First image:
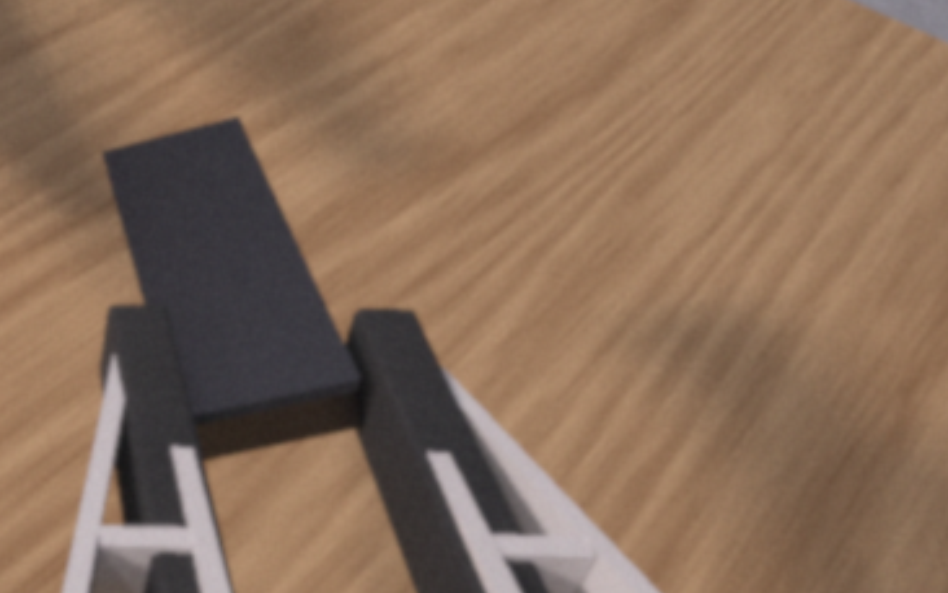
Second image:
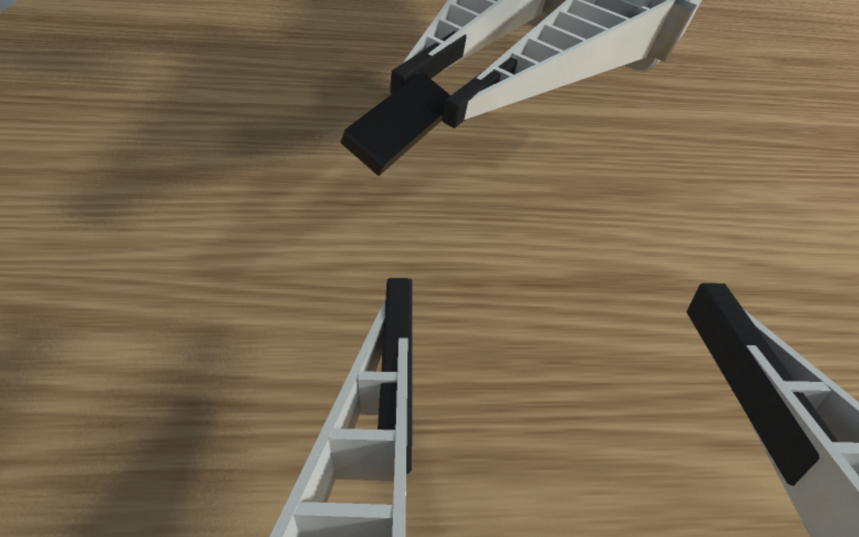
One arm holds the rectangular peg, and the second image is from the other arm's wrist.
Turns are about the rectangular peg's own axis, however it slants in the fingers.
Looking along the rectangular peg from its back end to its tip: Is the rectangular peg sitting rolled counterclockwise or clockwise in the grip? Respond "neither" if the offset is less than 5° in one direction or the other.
Counterclockwise

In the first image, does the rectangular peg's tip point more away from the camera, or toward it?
Away

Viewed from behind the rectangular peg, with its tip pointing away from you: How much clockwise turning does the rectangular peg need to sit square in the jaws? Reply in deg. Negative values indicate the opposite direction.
+17.3

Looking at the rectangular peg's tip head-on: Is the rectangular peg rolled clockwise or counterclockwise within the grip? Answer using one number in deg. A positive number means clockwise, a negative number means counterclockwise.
+17.3

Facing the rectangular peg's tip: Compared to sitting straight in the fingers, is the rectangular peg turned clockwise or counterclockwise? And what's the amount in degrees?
Clockwise, 17.3°
